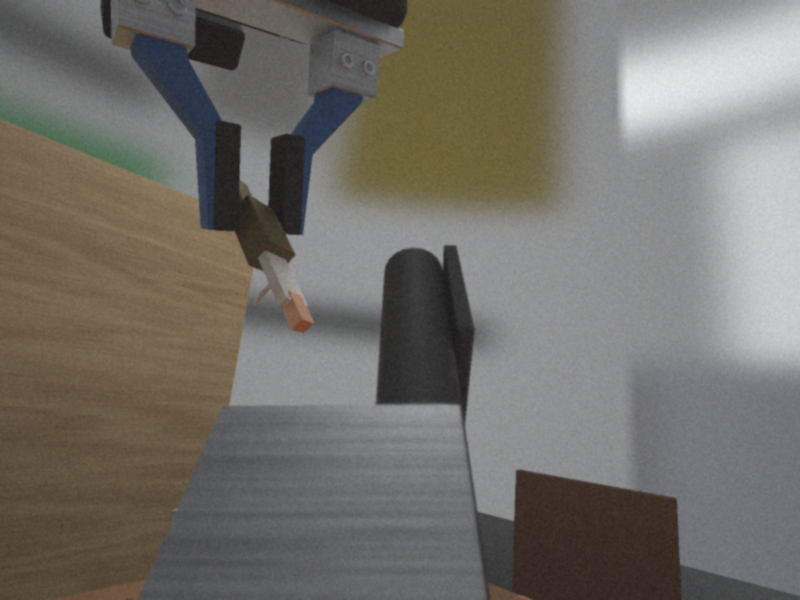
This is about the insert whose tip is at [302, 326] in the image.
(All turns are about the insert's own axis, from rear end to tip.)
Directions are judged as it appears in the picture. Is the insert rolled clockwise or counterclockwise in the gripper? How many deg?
clockwise, 25 degrees
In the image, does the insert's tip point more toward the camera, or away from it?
toward
